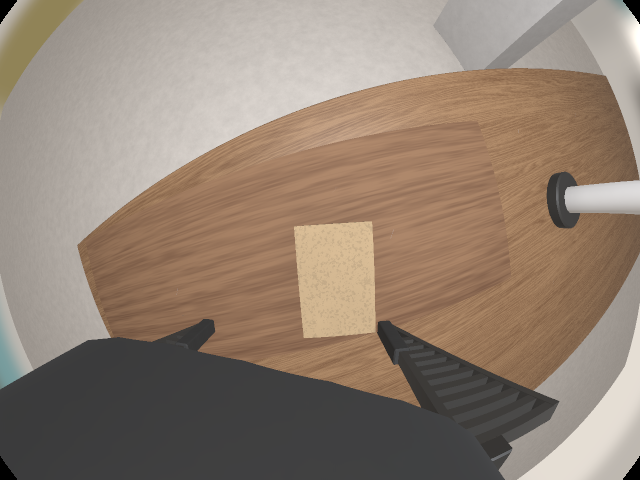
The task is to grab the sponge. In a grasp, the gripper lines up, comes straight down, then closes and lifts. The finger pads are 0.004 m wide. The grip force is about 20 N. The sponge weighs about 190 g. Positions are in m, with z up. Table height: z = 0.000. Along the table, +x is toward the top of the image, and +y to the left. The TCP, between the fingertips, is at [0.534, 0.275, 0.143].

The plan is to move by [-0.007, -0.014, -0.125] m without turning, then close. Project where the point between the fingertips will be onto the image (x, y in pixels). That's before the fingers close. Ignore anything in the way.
[321, 281]

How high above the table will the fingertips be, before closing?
0.018 m

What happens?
A finger hits the sponge on the way in.

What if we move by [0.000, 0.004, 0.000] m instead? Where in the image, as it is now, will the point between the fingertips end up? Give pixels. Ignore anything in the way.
[284, 329]

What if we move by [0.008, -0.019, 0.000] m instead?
[334, 314]

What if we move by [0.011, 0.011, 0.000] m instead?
[267, 307]

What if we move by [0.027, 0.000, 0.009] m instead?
[289, 278]
